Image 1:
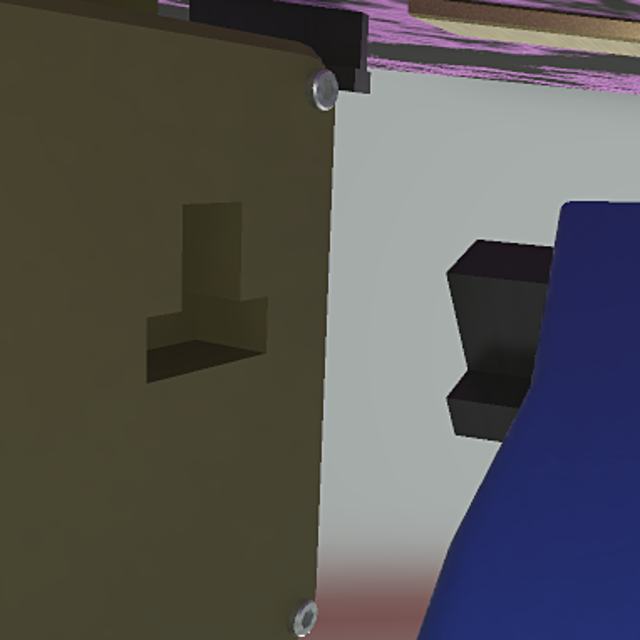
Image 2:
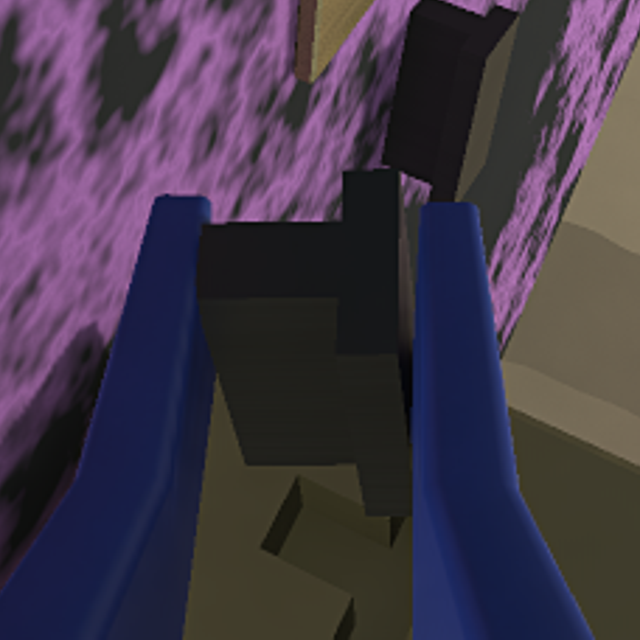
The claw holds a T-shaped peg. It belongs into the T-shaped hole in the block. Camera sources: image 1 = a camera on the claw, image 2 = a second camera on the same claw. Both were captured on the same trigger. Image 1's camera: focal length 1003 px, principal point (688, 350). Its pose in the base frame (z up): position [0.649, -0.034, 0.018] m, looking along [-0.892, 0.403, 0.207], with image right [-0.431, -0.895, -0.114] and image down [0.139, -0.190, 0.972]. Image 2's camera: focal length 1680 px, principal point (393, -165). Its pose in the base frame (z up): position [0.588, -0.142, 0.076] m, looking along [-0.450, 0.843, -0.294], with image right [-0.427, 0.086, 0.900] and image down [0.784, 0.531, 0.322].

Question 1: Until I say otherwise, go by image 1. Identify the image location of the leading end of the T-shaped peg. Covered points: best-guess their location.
(476, 324)
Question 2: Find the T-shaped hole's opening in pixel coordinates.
(212, 286)
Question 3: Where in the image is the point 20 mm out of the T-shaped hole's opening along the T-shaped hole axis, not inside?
(362, 313)
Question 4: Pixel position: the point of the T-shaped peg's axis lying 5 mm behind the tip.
(518, 329)
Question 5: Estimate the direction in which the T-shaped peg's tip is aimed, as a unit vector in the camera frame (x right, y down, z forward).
[-0.96, -0.12, 0.26]
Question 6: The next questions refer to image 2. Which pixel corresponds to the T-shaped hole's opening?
(353, 547)
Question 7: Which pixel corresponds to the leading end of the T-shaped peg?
(333, 430)
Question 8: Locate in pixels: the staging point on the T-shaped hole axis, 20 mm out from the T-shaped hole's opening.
(347, 484)
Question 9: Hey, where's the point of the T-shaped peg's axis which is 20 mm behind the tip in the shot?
(314, 341)
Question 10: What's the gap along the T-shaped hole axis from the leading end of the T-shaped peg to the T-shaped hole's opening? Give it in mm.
34 mm
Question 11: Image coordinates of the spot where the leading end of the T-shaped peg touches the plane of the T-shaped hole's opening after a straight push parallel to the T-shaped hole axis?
(345, 544)
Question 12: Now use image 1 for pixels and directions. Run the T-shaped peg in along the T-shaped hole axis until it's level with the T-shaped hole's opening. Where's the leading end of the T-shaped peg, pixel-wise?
(212, 278)
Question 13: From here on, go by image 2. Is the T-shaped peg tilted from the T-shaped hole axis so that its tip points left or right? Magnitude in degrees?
Right, 2°
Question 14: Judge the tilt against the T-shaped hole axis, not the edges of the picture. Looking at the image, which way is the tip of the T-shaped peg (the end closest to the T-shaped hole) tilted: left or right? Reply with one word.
right
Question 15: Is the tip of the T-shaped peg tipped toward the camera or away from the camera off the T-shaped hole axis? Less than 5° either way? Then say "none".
none
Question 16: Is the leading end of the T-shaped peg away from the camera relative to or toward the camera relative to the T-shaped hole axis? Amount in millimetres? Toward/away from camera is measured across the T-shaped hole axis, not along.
0 mm
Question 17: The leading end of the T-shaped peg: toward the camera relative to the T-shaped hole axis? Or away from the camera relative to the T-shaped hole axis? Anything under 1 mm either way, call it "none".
none
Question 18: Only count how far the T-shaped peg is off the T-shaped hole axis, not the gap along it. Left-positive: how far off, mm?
1 mm
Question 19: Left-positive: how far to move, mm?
-1 mm
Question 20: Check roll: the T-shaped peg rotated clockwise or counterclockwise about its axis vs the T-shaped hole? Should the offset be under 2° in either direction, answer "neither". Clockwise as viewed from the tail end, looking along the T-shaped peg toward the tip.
Counterclockwise
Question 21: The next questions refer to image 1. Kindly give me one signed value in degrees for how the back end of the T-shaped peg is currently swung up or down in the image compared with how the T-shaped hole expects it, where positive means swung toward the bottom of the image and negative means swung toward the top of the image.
-3°
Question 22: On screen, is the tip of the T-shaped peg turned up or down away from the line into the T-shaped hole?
down
